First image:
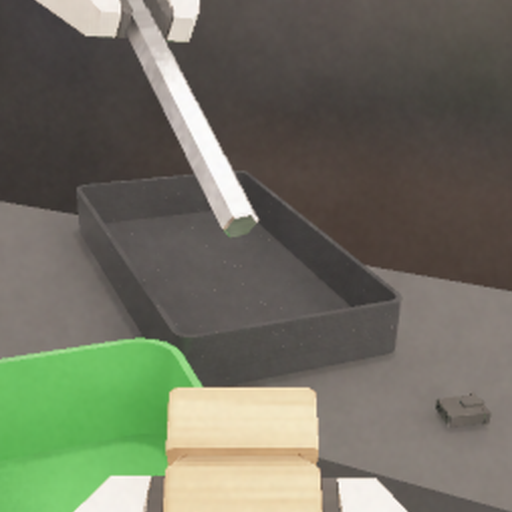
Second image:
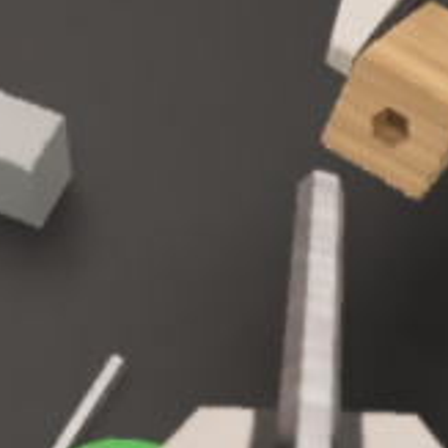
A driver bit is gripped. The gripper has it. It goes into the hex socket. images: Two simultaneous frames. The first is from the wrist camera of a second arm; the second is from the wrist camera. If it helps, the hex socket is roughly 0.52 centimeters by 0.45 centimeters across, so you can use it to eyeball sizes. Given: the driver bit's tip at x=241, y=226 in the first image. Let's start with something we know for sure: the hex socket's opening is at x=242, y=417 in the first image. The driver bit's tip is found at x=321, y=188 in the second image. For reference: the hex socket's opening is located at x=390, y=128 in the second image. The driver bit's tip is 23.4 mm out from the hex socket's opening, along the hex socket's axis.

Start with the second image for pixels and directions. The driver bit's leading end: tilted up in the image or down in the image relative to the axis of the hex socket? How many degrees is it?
Up, 7.0°
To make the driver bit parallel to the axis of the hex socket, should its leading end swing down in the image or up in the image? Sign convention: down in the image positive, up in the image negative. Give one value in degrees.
7.0
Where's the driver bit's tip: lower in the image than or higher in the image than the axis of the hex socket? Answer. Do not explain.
Higher
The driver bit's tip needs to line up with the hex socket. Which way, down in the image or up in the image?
Down
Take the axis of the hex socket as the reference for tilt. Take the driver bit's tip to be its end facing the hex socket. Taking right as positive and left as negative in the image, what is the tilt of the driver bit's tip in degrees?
-20.7°
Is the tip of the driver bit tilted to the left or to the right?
The tip is tilted to the left.
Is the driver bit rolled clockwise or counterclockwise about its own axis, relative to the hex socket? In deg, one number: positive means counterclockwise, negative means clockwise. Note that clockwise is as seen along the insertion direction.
6.3
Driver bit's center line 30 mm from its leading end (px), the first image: x=156, y=58
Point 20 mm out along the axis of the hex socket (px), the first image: x=242, y=262
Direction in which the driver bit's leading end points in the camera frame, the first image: [0.39, 0.80, -0.46]
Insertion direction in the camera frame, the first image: [0.02, 0.84, -0.54]
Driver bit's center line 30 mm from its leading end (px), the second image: x=310, y=390
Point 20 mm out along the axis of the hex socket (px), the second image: x=324, y=193
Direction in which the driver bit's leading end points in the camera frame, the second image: [0.00, -0.54, 0.84]
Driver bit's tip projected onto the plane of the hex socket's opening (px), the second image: x=399, y=112
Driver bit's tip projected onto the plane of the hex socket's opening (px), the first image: x=241, y=406
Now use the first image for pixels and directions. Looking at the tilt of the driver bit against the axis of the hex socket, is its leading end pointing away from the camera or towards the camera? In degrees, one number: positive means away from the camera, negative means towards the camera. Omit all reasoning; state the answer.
2.1
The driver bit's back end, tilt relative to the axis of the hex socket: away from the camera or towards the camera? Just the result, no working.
Towards
